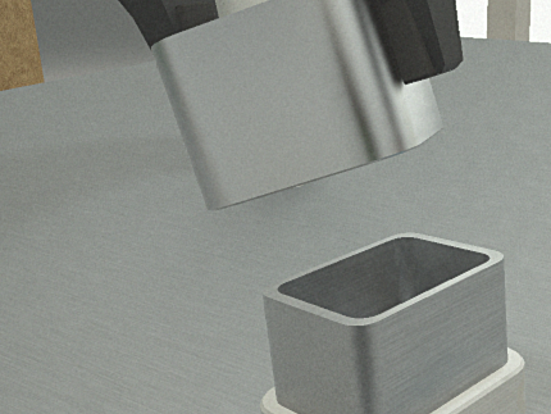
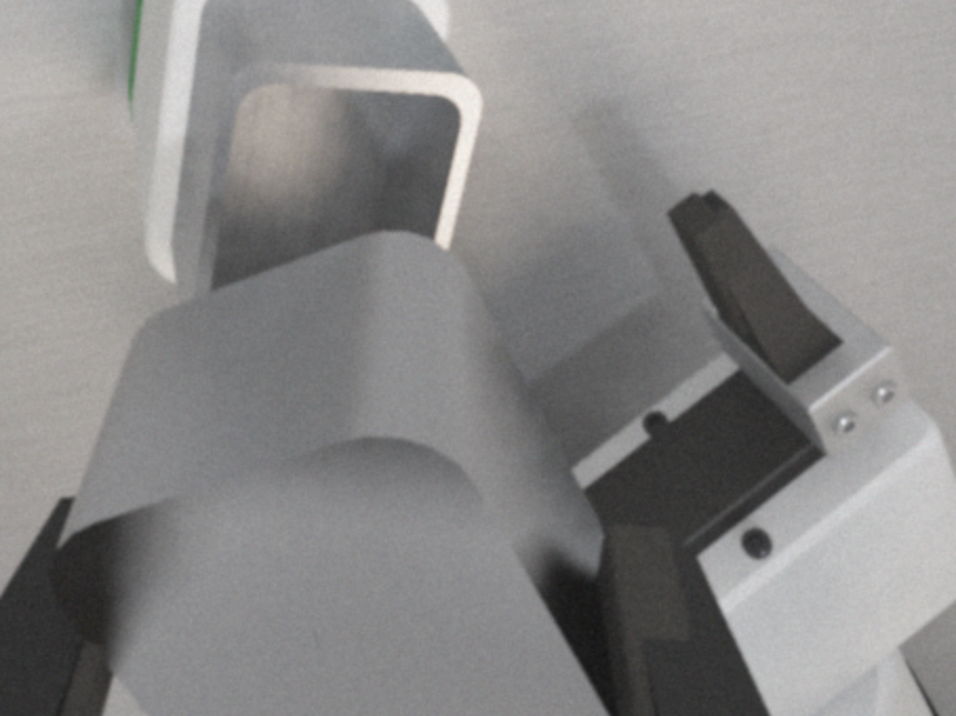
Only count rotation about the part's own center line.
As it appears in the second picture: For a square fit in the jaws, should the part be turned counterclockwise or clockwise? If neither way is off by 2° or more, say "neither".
clockwise
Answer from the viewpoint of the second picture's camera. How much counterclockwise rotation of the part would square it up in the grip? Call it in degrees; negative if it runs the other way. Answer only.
-28
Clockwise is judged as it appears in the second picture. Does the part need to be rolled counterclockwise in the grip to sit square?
no
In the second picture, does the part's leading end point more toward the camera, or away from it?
away
